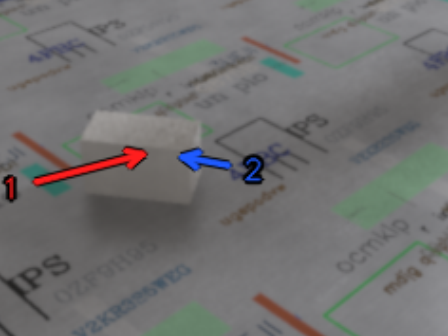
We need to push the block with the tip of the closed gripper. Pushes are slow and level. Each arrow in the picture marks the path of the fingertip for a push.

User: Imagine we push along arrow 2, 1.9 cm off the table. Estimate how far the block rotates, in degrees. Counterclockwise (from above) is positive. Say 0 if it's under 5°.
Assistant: 0
